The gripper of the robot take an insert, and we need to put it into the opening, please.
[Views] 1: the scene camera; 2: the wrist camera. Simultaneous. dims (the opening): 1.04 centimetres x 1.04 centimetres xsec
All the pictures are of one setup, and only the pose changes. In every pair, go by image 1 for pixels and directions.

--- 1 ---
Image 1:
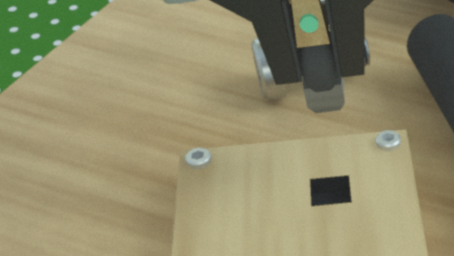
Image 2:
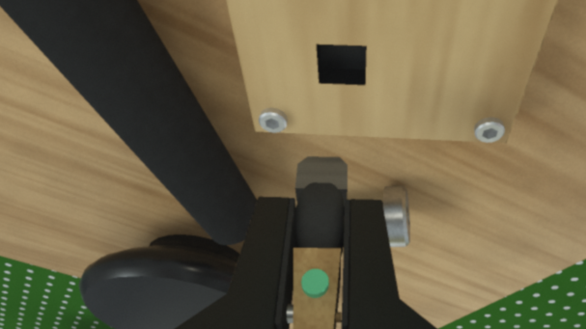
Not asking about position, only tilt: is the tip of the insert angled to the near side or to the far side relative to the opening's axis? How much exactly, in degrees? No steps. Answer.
Near side, 1.7 deg
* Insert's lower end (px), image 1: (327, 104)
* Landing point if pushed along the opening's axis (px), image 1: (335, 170)
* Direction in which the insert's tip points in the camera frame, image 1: [0.07, 0.70, 0.71]
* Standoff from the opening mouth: 22.1 mm

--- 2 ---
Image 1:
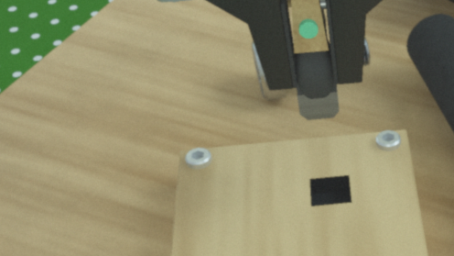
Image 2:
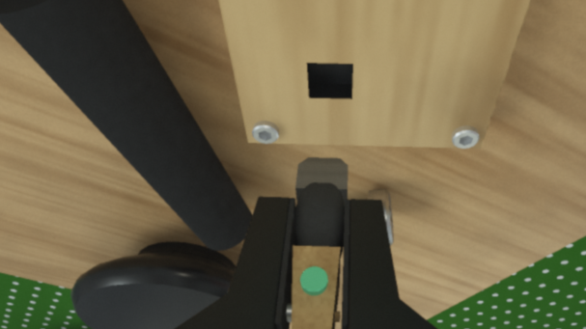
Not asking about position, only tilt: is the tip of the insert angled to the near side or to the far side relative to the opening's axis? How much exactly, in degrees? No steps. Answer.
0.0 deg
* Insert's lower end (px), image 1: (320, 111)
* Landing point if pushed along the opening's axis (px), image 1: (330, 190)
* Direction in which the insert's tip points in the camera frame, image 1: [0.01, 0.68, 0.73]
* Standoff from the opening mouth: 26.1 mm

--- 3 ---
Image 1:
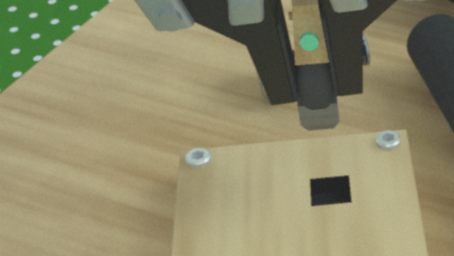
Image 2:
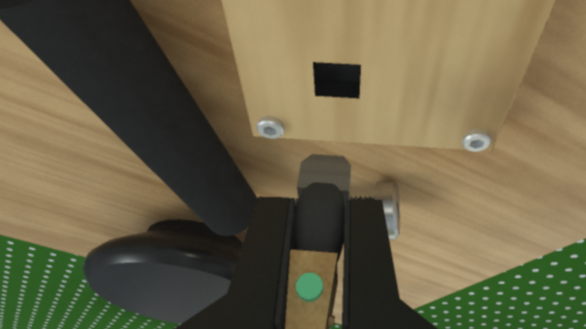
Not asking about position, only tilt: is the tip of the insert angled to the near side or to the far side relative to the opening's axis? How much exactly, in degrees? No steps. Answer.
Near side, 0.3 deg
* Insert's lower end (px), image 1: (320, 121)
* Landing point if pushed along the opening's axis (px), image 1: (329, 190)
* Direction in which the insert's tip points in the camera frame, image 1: [0.01, 0.69, 0.72]
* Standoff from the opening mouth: 23.0 mm

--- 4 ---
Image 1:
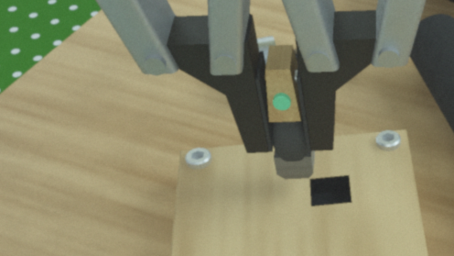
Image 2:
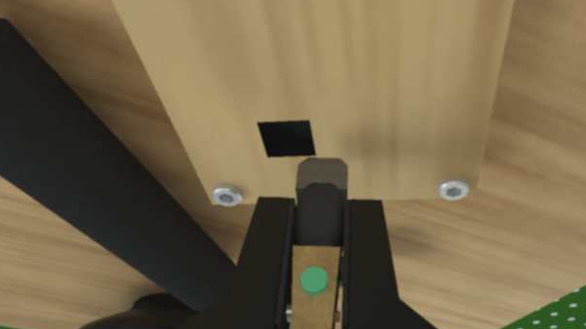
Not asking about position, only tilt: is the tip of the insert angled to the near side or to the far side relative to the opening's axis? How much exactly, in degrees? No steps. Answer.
0.0 deg
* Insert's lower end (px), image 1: (297, 170)
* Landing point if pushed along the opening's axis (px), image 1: (300, 188)
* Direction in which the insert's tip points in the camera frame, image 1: [0.01, 0.68, 0.73]
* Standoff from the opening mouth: 6.3 mm
